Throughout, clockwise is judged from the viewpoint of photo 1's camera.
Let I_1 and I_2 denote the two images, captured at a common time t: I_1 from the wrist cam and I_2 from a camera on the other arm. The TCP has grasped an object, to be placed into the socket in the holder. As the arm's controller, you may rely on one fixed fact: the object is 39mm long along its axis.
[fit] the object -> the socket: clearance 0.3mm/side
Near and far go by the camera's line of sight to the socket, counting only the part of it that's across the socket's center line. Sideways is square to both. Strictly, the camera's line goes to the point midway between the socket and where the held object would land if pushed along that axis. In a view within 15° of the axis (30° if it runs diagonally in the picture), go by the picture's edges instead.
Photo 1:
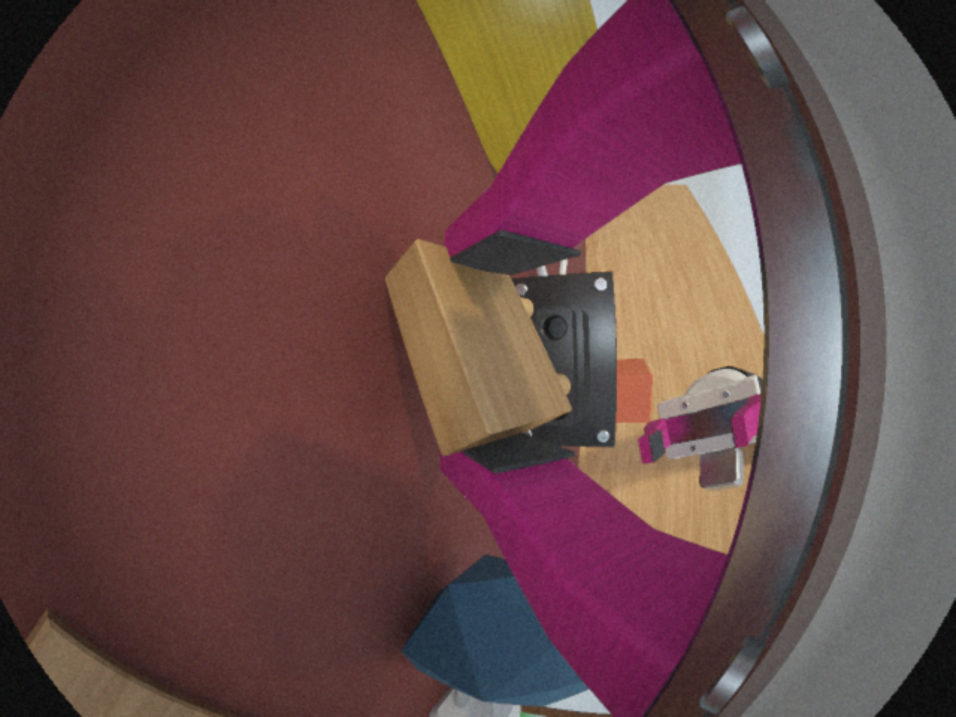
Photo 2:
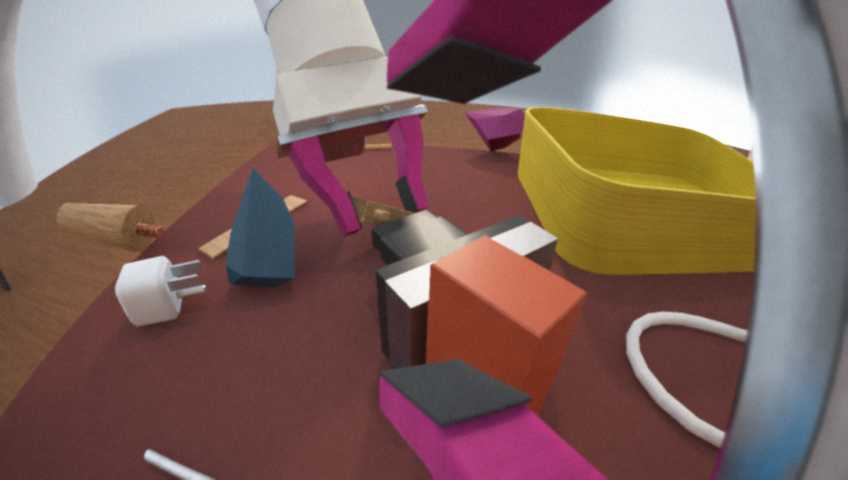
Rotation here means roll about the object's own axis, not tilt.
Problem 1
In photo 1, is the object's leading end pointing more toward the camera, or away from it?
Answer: away

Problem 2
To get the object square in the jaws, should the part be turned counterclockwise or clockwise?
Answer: clockwise
